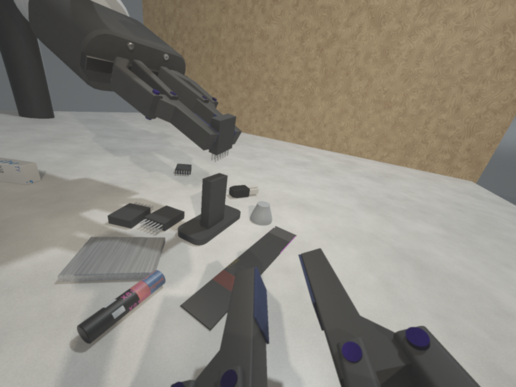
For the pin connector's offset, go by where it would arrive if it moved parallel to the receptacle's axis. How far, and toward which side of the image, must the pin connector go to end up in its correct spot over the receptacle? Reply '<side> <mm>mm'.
left 2.4mm
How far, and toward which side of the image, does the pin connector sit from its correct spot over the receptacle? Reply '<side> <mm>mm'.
right 2.4mm
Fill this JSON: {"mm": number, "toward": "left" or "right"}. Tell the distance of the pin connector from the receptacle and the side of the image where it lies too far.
{"mm": 2.4, "toward": "right"}
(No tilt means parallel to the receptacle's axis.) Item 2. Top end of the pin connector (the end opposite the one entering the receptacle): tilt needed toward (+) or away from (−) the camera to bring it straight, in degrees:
-11°
